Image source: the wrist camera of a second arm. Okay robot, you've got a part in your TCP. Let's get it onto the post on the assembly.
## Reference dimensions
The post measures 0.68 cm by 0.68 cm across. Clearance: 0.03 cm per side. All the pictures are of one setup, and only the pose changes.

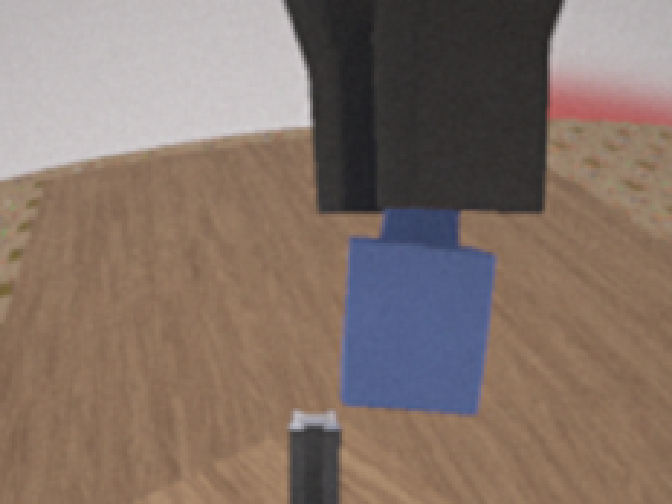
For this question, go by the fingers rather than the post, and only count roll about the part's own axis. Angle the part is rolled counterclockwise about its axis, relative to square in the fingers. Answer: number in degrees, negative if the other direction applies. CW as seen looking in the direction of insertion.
-24
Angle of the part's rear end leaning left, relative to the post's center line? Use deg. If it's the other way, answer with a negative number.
-3
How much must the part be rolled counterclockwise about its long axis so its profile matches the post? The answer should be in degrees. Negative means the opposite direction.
1

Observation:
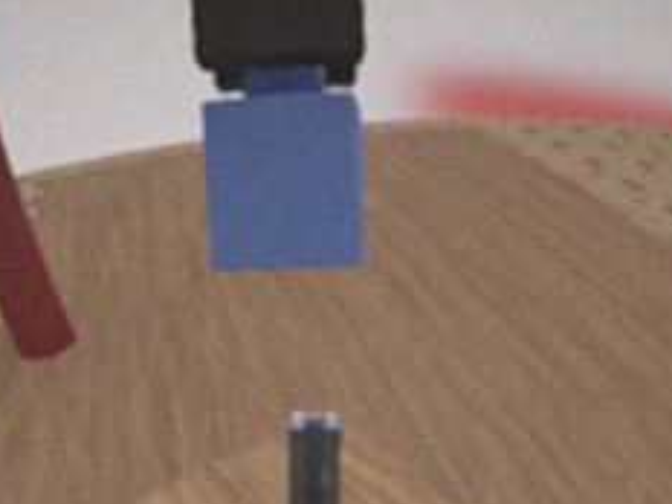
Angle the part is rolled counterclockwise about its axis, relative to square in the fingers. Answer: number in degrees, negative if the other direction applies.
-7
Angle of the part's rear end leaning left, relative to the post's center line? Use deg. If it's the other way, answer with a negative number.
2
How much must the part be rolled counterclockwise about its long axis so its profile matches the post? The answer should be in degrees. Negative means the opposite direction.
7
